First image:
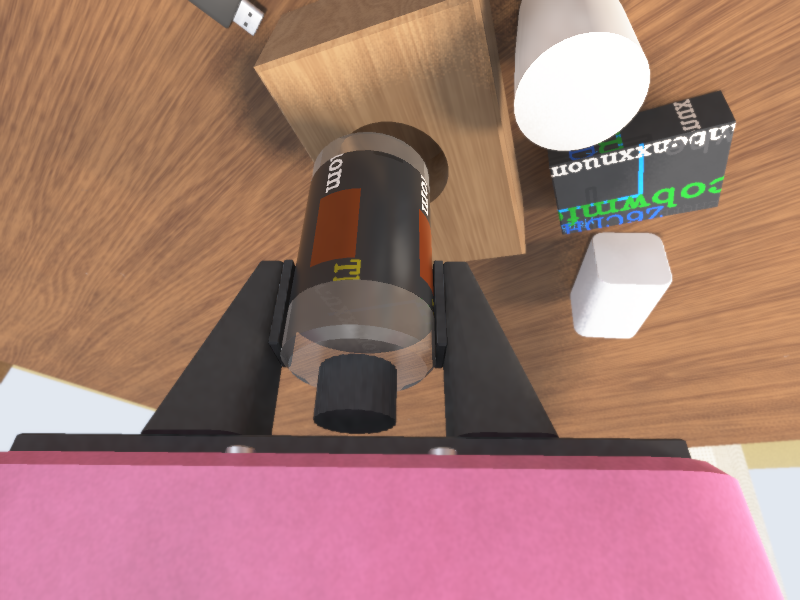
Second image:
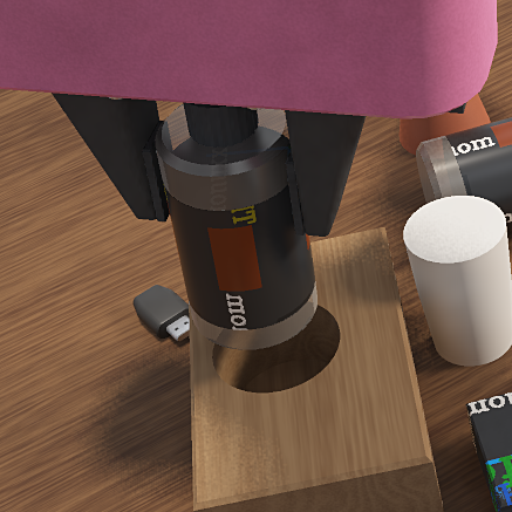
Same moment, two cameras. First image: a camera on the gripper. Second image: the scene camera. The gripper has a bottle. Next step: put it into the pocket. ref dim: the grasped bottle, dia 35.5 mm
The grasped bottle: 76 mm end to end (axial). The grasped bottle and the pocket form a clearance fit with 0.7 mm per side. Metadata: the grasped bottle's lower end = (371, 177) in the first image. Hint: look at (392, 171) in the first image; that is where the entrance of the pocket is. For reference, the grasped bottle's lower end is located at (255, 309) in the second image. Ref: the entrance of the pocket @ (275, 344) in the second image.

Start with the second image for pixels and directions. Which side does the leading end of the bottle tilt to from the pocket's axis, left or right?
left
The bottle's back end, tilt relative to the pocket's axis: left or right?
right
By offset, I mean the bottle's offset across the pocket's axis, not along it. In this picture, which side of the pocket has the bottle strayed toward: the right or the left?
It has strayed toward the left.
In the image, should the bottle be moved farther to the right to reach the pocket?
Yes
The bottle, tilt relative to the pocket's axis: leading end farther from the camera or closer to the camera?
farther
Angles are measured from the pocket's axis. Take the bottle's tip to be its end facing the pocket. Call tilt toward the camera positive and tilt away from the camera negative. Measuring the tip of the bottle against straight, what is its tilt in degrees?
-3°
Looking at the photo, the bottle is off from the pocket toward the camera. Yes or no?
No
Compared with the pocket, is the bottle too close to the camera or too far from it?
Too far
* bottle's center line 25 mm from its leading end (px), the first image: (367, 239)
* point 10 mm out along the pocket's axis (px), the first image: (388, 192)
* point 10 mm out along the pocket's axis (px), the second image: (268, 319)
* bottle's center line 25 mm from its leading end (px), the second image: (243, 242)
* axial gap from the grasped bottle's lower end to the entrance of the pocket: 0.0090 m
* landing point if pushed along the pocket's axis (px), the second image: (262, 332)
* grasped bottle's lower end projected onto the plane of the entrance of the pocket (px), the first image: (375, 158)
